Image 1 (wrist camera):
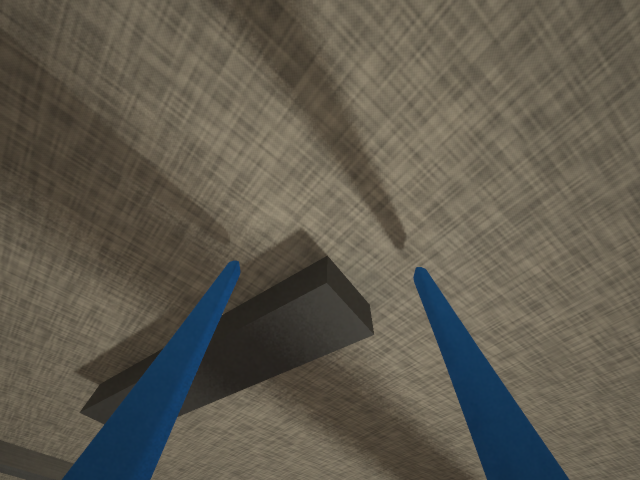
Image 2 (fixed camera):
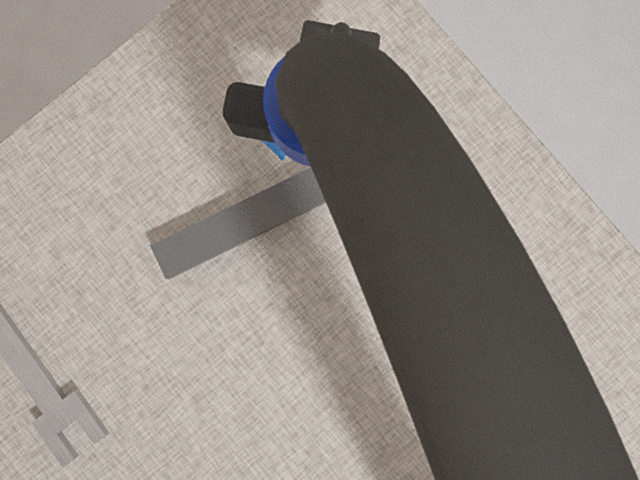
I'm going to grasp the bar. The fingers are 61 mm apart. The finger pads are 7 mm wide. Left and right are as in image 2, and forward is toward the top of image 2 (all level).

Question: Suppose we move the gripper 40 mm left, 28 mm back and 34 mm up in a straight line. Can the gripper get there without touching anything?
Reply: Yes.
